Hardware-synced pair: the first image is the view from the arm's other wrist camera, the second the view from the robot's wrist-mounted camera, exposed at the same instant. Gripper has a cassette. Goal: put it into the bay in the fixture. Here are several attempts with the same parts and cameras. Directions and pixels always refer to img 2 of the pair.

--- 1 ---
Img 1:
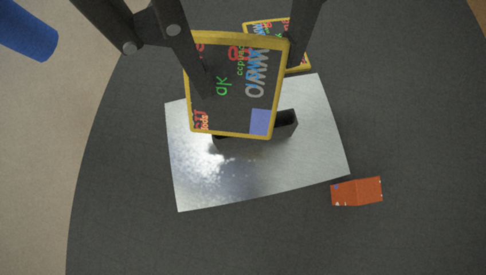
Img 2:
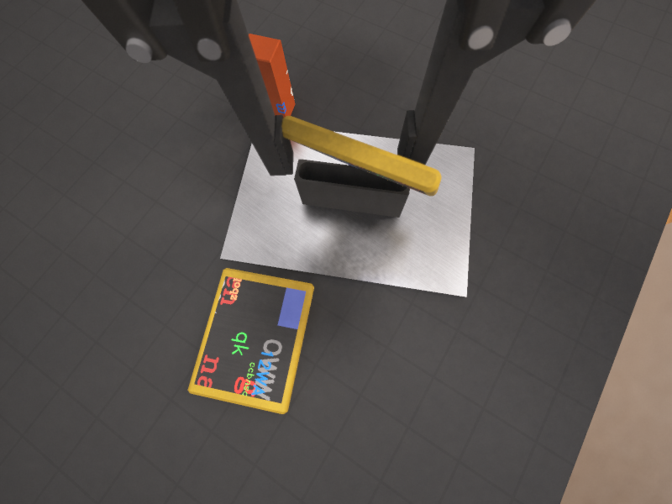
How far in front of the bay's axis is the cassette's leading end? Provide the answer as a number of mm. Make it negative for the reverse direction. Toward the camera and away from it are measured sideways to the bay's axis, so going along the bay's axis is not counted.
-3.1

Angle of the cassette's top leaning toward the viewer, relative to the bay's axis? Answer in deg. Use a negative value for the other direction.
27

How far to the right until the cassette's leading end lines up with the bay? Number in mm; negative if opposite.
-17.3

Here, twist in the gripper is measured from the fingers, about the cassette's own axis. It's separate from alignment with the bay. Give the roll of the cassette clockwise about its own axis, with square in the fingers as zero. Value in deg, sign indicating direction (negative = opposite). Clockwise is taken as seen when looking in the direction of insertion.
23

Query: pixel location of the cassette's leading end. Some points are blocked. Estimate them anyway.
[386, 172]

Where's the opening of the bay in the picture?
[352, 176]

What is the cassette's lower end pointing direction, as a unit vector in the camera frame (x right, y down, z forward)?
[0.30, -0.15, 0.94]

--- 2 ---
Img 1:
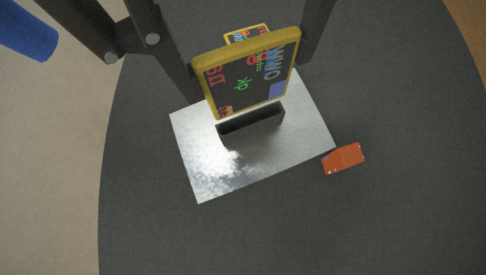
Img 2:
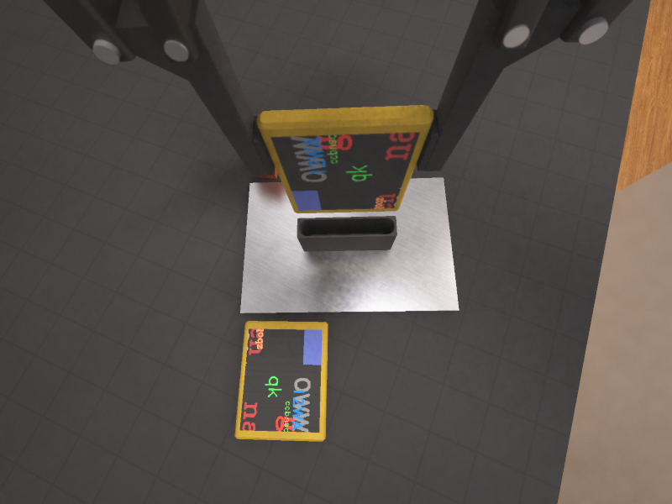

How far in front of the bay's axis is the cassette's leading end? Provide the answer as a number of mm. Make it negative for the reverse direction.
0.0

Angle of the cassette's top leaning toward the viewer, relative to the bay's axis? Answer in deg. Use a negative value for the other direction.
0

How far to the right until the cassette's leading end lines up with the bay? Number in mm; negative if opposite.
0.0

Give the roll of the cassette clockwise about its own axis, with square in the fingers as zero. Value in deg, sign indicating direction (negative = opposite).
0

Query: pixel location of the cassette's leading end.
[346, 207]

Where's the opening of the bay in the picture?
[346, 226]

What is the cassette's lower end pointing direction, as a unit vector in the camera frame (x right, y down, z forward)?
[0.04, 0.27, 0.96]

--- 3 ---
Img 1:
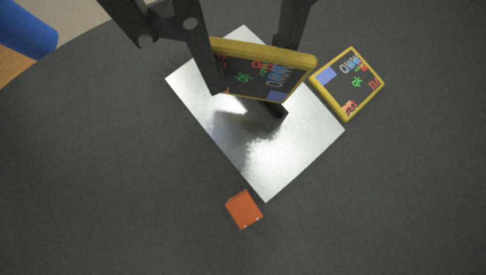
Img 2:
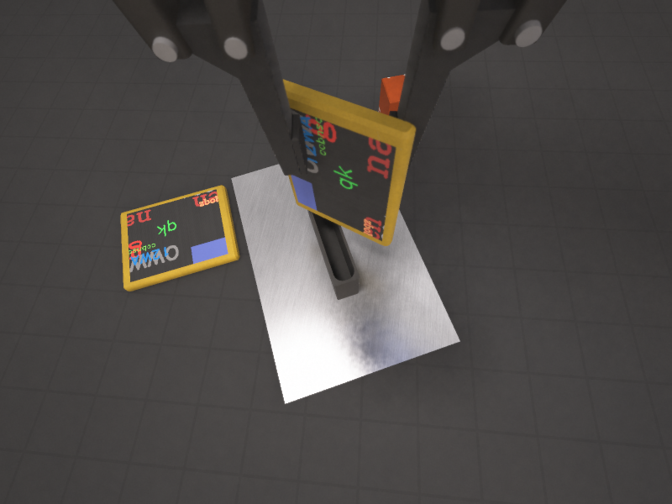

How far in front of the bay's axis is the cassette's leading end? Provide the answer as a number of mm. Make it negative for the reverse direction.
-2.3

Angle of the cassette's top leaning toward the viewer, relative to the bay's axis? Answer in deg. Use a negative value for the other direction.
-6

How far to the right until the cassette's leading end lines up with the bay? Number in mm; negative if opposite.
-7.5

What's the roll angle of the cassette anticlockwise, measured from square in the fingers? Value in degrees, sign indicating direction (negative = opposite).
-31

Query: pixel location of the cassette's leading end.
[342, 221]

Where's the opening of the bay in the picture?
[328, 228]

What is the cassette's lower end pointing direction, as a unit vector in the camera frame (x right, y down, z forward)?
[0.06, 0.45, 0.89]
